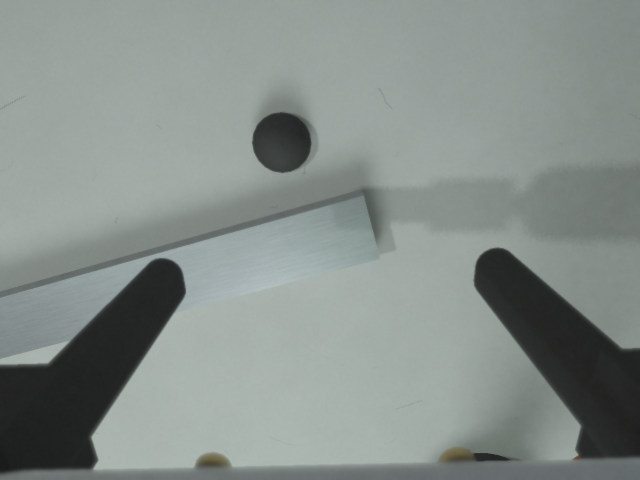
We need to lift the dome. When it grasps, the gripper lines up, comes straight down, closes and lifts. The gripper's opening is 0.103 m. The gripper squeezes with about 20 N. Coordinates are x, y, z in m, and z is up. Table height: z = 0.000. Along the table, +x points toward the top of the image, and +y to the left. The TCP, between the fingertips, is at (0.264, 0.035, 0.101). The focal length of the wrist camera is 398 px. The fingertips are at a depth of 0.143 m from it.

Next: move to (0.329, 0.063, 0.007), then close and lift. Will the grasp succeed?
No.
